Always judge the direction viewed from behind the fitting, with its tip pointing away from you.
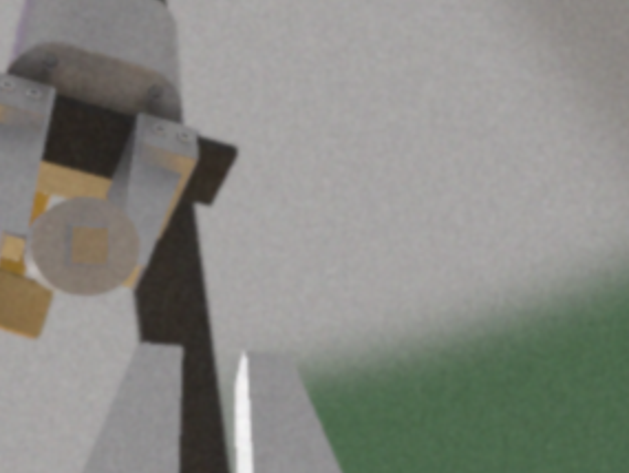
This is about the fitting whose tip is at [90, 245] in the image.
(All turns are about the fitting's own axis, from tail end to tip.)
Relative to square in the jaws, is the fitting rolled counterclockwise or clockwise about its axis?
Clockwise
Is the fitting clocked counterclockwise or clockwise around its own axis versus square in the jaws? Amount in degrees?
Clockwise, 12°
